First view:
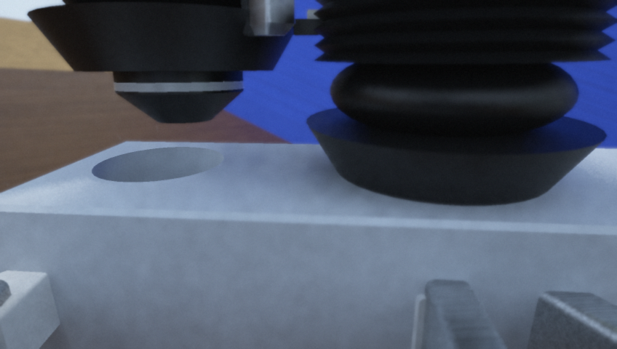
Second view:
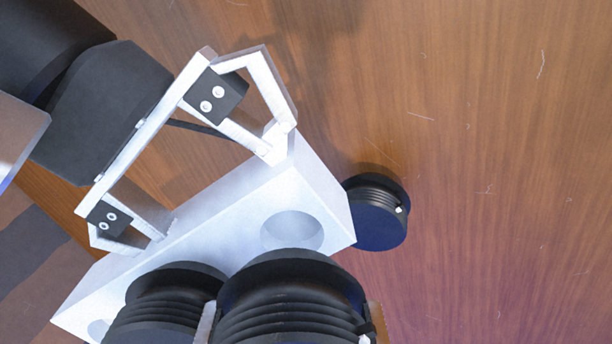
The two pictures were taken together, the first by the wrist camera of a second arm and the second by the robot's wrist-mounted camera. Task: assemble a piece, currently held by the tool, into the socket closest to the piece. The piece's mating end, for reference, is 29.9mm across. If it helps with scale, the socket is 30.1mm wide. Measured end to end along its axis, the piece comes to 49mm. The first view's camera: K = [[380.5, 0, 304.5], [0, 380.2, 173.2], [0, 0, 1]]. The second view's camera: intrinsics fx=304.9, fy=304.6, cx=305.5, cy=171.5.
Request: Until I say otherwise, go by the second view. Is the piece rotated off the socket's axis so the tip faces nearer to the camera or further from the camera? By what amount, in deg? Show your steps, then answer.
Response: If it were straight, the piece would be seen about 47° from end-on
It's seen about 49° from end-on
Its tail end leans 49 - 47 = 2° further from the camera, so its tip points nearer to the camera
Answer: nearer, 2 degrees
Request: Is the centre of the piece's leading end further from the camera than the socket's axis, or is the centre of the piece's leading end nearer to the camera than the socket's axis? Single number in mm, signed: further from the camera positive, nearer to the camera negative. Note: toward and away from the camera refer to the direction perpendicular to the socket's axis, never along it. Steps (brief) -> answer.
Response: The second view: tip at (291,262), socket at (292,236)
The first view: tip at (185,120), socket at (161,161)
Let g be the gap along the axis, d the offset away from the second view's camera, and s the offset to the right in the second view
s ≈ 0.4 mm
In the second view it looks 11.8 mm out along the axis: 0.67 g + 0.74 d = 11.8
In the first view it looks 9.7 mm out along the axis: 0.97 g + 0.1 d + 0.24 s = 9.7
Solving: g = 9.1 mm, d = 7.7 mm
Answer: 7.7
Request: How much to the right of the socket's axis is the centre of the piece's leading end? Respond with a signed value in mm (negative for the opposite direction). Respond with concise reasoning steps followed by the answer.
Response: Tip at (291,262), socket at (292,236)
Gap along the axis ≈ 9.2 mm
Pushed straight in, it lands at (292,248)
Its miss has a component of 0.8 px to the right
Scale that way ≈ 2.12 px/mm
Offset = 0.8 / 2.12 = 0.4 mm
Answer: 0.4
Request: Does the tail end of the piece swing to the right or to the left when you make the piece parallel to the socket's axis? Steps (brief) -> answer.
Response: Tip at (291,262)
30 mm back along its center line: (291,327)
If it were straight, that would be at (289,325)
The difference has a component of 2.7 px to the right
At about 2.72 px/mm, that's 2.7 / 2.72 = 1.0 mm
Its tail end leans asin(1.0 / 30) = 2° that way, so its tip points to the left
Answer: left
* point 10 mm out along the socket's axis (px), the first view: (155,121)
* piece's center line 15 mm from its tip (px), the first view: (179,57)
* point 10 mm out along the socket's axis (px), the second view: (291,251)
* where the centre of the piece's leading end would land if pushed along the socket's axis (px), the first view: (188,155)
